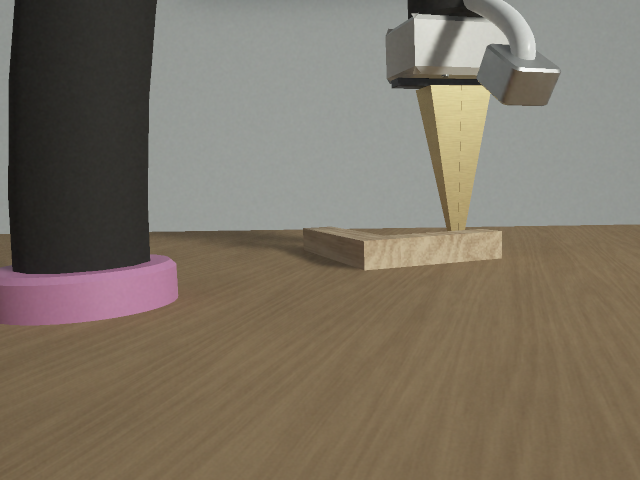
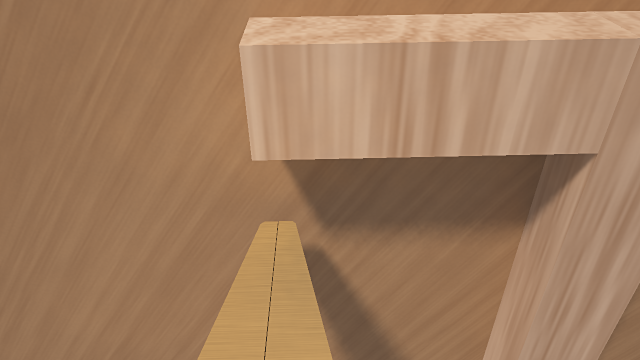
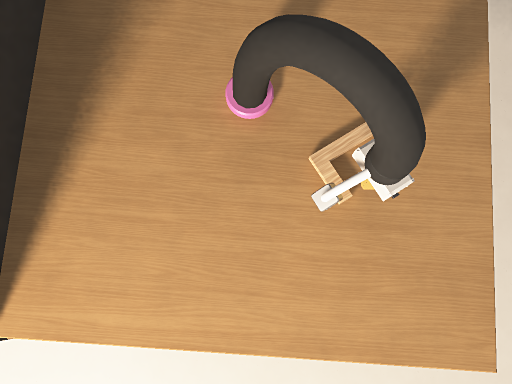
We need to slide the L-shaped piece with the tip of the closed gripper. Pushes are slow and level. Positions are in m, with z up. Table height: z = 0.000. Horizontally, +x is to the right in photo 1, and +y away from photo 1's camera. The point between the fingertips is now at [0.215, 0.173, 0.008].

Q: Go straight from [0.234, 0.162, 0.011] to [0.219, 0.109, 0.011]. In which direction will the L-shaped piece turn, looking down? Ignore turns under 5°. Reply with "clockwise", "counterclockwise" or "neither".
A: clockwise
